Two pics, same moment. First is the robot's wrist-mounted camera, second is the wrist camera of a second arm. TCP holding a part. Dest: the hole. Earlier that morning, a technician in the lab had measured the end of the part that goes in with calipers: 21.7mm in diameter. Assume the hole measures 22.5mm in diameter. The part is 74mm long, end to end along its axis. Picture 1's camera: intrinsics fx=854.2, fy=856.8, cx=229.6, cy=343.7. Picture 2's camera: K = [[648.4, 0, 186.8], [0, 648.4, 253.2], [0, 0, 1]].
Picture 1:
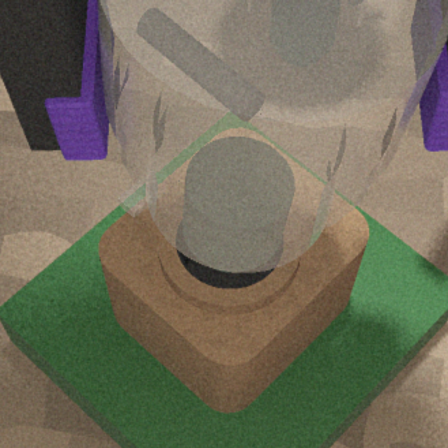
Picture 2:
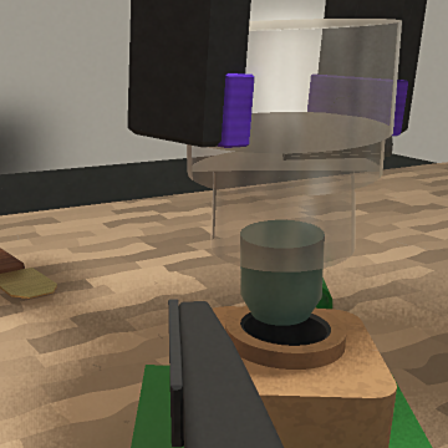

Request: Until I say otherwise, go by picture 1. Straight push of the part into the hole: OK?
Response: Not yet. Swing the part's top 4° left, pivoting on its tip. Move the part 2.0 mm to the far side. Then push it straight in.
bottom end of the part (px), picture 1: [230, 240]
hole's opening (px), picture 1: [229, 240]
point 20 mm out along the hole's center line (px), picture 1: [231, 190]
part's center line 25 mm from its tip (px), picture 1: [241, 175]
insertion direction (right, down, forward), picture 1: [-0.01, 0.40, 0.92]
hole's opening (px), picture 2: [285, 325]
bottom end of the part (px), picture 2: [280, 311]
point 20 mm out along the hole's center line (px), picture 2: [290, 255]
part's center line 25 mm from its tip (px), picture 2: [282, 225]
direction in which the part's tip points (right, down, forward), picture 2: [0.04, 0.93, 0.37]
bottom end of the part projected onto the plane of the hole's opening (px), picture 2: [279, 322]
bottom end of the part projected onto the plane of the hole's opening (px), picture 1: [229, 248]
